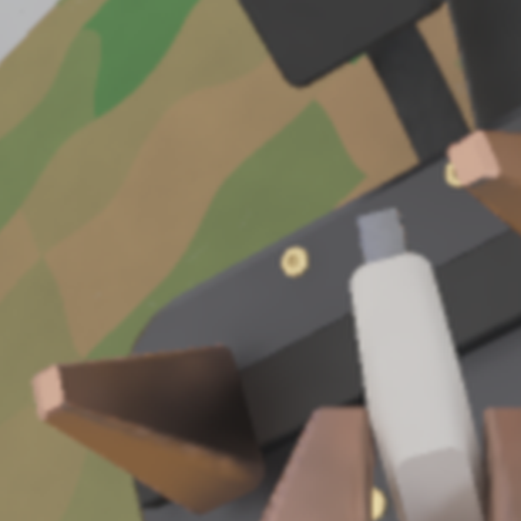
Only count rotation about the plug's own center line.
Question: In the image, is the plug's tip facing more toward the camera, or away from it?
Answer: Away
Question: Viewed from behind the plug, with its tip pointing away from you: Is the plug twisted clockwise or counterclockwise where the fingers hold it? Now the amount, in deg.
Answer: Counterclockwise, 12°
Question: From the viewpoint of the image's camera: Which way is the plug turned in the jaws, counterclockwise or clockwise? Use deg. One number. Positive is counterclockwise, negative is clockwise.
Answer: +12
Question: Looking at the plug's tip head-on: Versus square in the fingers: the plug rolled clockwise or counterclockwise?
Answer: Clockwise
